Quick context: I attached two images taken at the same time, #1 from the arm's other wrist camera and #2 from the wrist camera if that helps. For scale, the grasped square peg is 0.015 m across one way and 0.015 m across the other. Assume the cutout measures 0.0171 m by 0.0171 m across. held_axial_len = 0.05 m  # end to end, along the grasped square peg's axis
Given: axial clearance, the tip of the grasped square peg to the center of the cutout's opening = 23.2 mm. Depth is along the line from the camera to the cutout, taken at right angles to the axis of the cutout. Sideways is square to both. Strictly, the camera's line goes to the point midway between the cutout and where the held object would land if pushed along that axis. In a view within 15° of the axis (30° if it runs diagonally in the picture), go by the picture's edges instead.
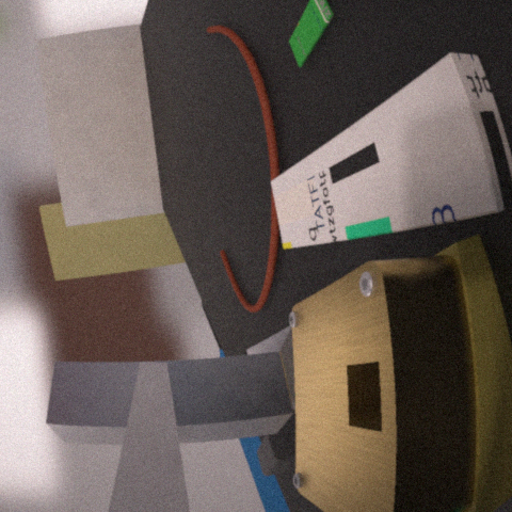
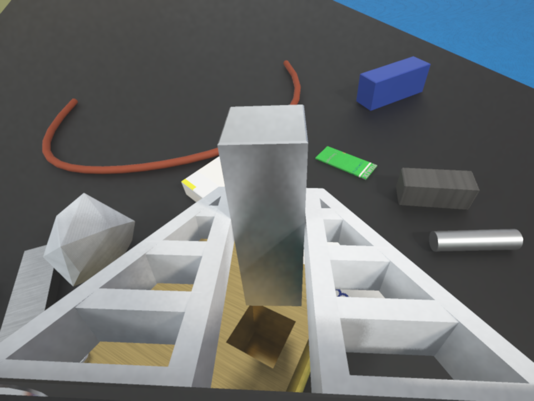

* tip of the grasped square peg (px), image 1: (279, 393)
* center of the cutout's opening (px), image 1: (363, 396)
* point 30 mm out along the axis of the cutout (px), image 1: (248, 412)
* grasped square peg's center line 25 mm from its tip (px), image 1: (169, 404)
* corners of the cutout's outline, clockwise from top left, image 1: (346, 365), (378, 361), (381, 432), (348, 425)
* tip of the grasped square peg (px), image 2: (274, 282)
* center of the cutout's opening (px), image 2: (261, 331)
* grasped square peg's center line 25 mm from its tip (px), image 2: (270, 220)
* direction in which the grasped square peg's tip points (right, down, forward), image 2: [0.05, 0.76, 0.64]
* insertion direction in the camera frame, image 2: [0.01, 0.78, 0.63]
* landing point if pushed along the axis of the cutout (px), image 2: (273, 324)
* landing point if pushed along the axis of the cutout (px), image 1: (367, 380)
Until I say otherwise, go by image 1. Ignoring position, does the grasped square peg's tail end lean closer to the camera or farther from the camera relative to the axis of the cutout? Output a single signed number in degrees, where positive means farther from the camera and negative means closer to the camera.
2
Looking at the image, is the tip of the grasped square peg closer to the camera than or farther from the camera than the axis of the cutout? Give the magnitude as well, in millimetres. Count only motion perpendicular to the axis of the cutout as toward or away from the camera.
2.9 mm closer
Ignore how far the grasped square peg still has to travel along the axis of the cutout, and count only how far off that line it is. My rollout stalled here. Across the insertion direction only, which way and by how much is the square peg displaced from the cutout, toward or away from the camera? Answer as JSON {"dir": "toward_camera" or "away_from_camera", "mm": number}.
{"dir": "toward_camera", "mm": 2.9}
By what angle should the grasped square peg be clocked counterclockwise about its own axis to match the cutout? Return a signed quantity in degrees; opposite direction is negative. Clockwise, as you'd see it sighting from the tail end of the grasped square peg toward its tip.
-25
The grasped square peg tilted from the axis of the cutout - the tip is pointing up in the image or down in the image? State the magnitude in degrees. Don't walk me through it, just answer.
2° up
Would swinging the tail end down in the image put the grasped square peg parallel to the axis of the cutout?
no
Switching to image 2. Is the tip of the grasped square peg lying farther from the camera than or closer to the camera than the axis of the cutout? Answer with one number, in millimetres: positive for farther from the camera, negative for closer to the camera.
2.3
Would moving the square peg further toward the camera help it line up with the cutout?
Yes
